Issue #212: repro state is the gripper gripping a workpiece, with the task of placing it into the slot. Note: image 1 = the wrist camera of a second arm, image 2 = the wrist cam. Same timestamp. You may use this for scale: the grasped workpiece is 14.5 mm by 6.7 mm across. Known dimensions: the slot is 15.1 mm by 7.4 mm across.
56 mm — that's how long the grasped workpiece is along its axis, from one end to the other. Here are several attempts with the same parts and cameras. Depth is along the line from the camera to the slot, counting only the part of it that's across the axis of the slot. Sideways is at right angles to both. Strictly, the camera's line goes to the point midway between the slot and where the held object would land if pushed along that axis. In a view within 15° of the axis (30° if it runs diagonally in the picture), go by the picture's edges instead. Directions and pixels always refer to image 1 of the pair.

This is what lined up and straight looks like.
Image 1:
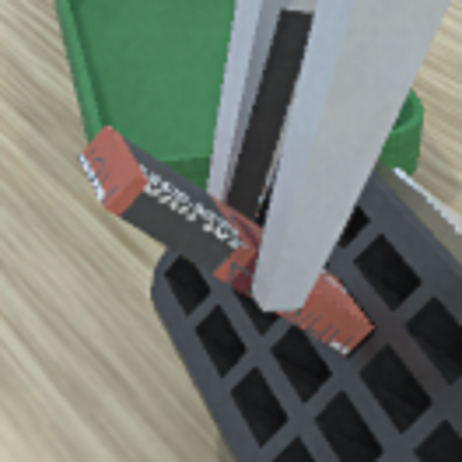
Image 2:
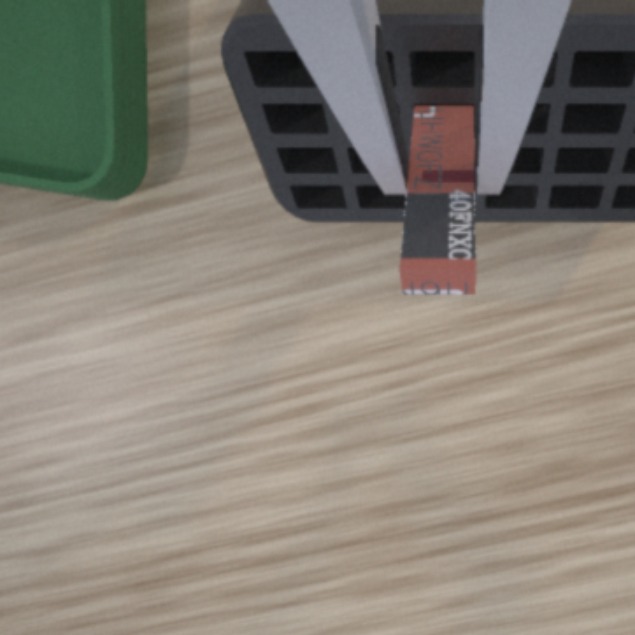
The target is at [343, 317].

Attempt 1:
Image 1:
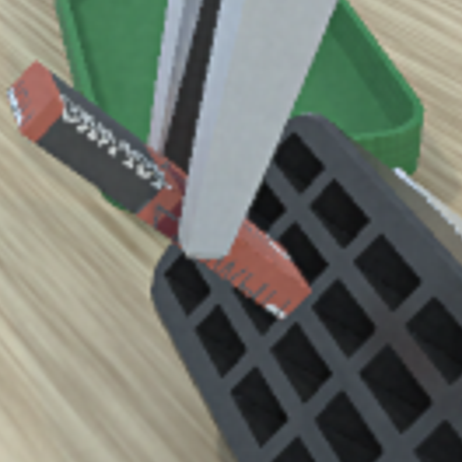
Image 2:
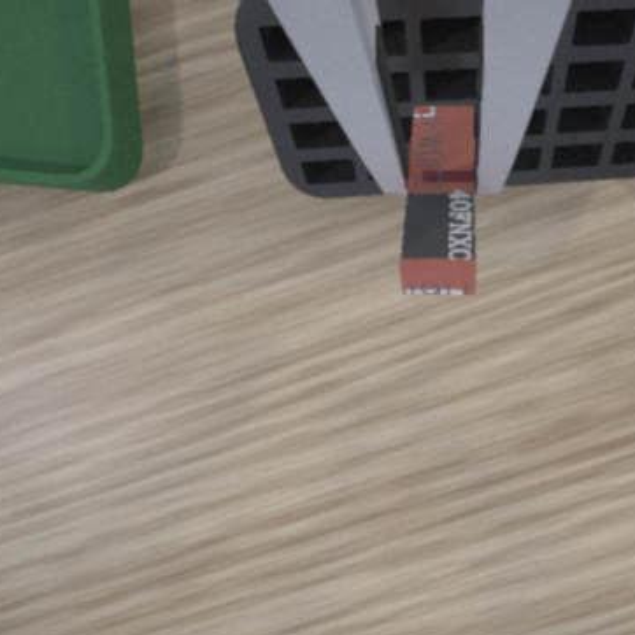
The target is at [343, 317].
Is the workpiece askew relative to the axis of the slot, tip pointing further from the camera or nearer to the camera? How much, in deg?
5° nearer
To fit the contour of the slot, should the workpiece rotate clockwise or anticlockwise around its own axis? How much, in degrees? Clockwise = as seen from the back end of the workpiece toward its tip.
0°
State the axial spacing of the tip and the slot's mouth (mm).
12.8

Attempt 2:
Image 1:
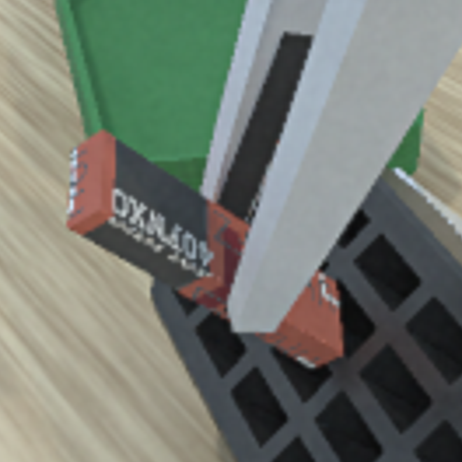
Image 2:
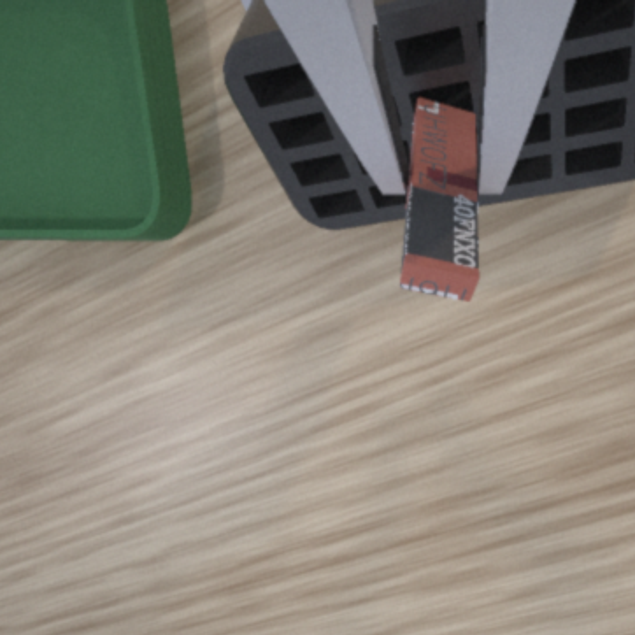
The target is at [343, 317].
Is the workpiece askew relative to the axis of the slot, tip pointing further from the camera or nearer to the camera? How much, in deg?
0°
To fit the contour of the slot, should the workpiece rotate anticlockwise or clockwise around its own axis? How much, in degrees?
27° anticlockwise
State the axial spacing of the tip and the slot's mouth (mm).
2.0

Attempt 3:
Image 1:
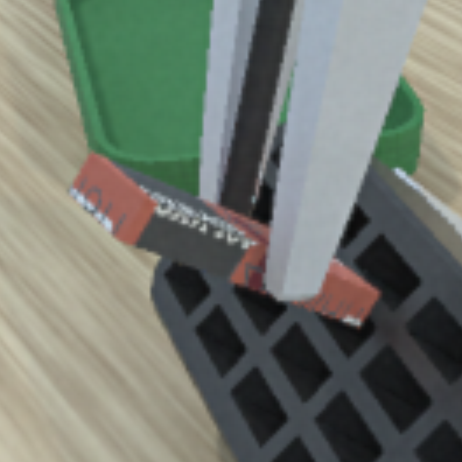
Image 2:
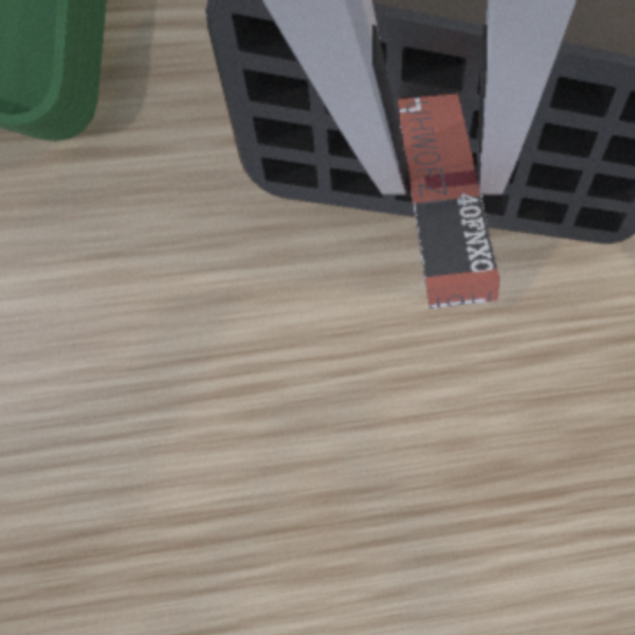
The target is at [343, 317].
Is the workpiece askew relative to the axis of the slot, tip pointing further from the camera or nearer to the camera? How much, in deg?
8° further
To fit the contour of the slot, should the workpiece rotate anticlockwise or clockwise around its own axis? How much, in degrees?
10° clockwise
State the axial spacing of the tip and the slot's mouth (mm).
4.9

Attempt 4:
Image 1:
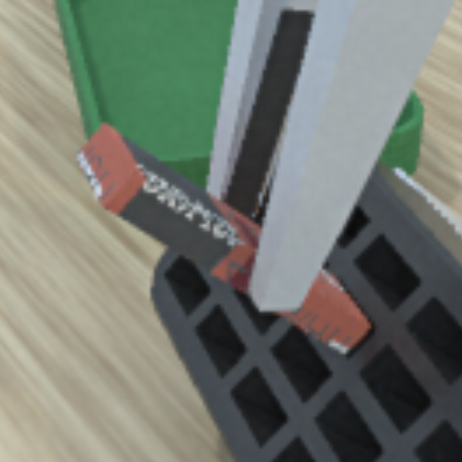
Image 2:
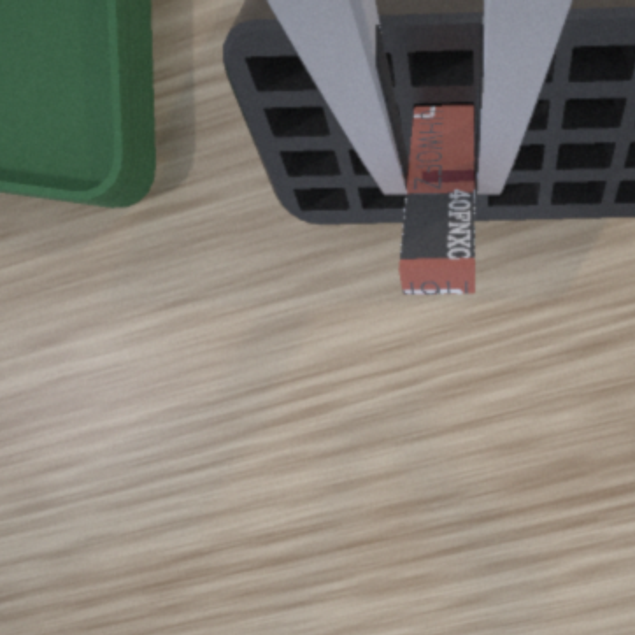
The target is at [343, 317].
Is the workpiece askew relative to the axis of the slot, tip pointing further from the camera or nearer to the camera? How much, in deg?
0°
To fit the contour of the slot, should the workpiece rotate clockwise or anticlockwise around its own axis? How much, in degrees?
0°
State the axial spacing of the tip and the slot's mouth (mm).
1.3

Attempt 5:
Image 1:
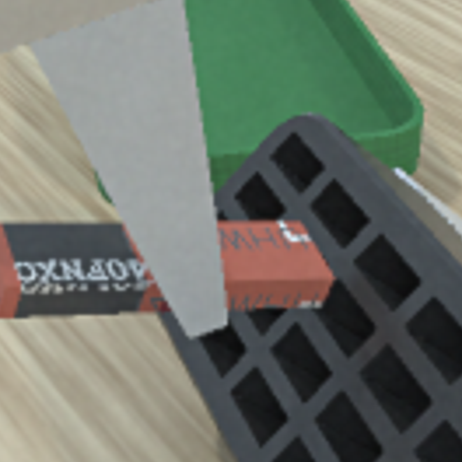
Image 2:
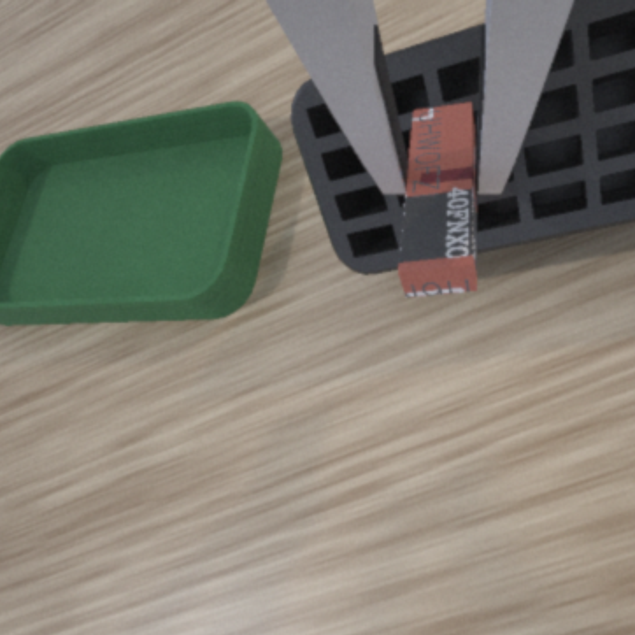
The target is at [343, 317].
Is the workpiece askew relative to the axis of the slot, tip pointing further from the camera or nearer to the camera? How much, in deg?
7° nearer
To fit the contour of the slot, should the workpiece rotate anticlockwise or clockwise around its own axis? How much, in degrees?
7° anticlockwise
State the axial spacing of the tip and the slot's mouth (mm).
7.8
